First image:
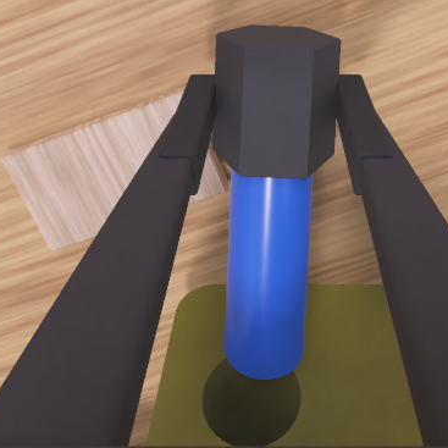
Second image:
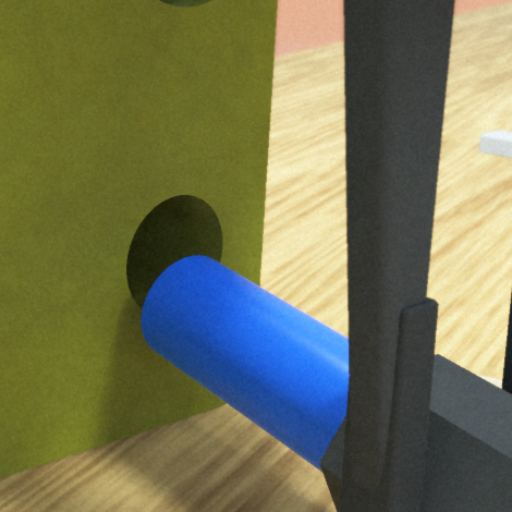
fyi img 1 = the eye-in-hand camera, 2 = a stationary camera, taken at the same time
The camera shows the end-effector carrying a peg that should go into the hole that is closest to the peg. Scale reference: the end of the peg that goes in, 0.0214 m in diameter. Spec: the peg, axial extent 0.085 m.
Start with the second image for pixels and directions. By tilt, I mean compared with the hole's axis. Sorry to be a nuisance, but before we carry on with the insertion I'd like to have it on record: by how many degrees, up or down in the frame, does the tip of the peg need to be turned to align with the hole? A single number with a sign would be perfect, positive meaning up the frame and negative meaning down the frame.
-7°

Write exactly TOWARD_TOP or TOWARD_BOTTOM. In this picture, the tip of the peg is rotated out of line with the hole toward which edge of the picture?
TOWARD_TOP

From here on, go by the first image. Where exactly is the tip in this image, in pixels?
[263, 345]

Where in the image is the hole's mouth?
[251, 394]

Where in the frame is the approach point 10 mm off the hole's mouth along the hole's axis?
[251, 362]

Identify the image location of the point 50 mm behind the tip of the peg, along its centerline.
[272, 167]

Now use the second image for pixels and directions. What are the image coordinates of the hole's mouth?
[176, 256]

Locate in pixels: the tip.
[185, 305]

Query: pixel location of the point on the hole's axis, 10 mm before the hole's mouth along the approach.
[209, 269]

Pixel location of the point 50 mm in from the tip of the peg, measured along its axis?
[370, 426]

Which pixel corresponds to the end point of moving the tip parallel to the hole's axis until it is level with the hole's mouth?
[163, 296]

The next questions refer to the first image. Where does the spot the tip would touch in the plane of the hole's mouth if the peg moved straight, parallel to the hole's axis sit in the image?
[264, 366]
